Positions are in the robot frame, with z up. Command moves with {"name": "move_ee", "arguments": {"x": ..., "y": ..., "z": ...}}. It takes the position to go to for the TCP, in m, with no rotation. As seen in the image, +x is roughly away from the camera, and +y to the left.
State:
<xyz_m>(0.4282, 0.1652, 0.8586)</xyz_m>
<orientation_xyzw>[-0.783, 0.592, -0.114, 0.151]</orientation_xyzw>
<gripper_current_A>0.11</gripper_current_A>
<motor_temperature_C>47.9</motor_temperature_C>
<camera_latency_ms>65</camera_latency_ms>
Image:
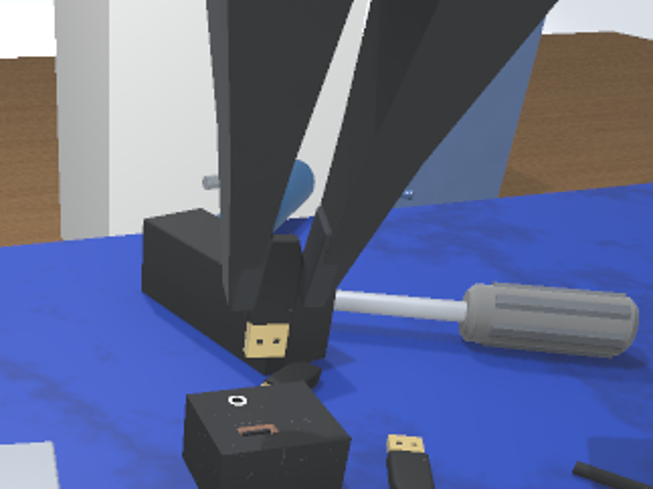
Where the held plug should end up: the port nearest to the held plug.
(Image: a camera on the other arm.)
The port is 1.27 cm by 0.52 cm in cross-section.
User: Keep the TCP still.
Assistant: {"name": "move_ee", "arguments": {"x": 0.4282, "y": 0.1652, "z": 0.8586}}
